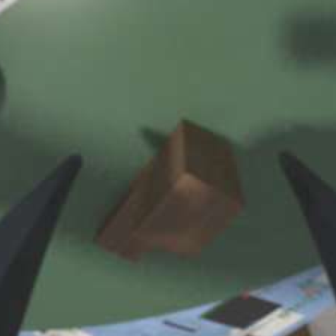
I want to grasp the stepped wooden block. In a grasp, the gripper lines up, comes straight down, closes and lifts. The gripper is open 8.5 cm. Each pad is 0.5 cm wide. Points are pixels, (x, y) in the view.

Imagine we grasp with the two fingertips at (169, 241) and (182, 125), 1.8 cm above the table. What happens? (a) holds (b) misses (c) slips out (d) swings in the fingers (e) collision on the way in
a
